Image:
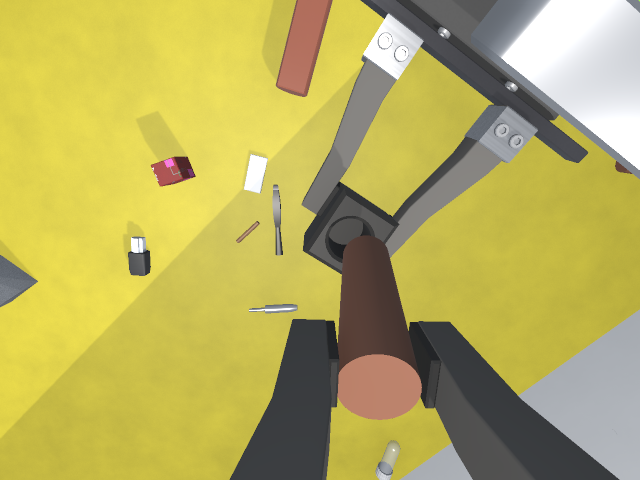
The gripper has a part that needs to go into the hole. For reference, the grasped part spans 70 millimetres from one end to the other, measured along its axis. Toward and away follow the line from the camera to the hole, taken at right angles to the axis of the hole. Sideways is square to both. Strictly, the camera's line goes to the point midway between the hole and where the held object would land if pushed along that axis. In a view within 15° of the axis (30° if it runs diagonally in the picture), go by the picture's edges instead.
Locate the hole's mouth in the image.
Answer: x=350, y=240

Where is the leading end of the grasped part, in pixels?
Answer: x=365, y=256

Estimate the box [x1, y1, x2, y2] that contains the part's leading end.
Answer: [343, 235, 388, 276]

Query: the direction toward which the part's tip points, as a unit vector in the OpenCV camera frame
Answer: [0.09, -0.37, 0.92]

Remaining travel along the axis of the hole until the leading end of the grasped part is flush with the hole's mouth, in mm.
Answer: 13.1 mm

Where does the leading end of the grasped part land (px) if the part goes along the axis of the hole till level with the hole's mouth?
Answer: x=361, y=247

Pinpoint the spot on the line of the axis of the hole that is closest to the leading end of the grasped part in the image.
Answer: x=353, y=248

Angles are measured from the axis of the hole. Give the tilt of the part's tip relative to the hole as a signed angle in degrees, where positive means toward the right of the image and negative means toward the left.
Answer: +8°

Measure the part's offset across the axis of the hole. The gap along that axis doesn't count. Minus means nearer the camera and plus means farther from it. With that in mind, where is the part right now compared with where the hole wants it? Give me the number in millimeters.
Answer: +5.3 mm

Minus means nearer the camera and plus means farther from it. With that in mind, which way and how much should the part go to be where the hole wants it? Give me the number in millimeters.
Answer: -5.3 mm

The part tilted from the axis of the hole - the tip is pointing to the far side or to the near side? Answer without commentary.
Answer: near side

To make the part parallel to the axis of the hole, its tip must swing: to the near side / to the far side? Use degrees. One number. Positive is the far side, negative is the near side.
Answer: 3

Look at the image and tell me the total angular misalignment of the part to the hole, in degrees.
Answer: 9
